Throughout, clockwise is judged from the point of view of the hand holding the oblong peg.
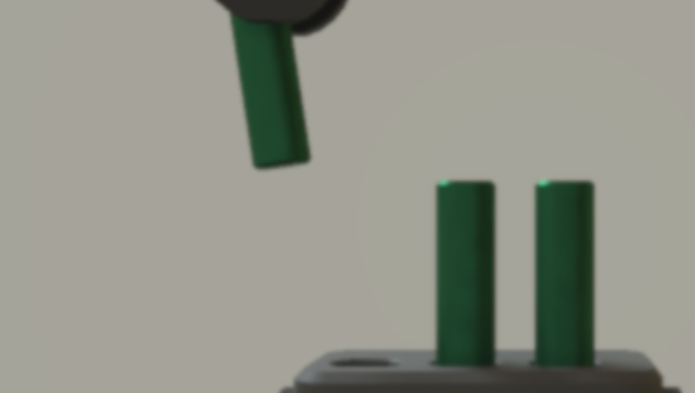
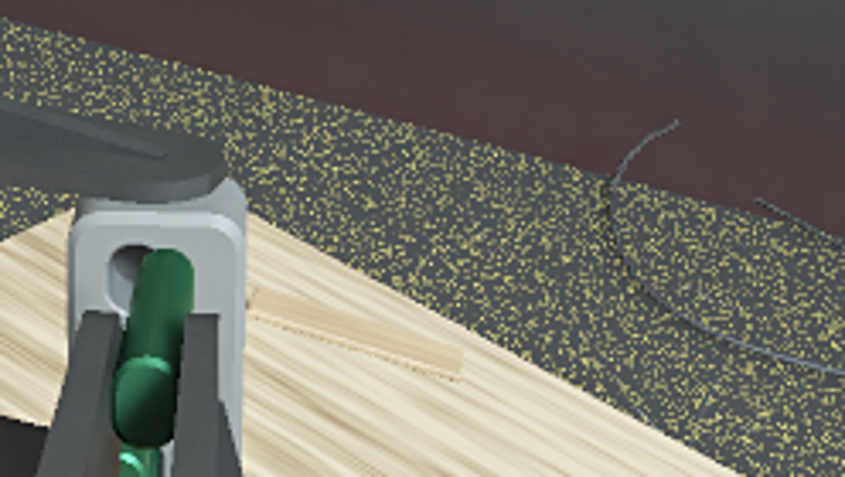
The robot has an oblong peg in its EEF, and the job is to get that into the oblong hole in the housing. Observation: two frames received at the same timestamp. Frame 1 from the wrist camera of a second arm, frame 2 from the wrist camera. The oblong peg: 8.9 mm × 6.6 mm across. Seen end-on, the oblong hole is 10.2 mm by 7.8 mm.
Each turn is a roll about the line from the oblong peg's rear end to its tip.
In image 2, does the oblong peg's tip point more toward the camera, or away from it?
away
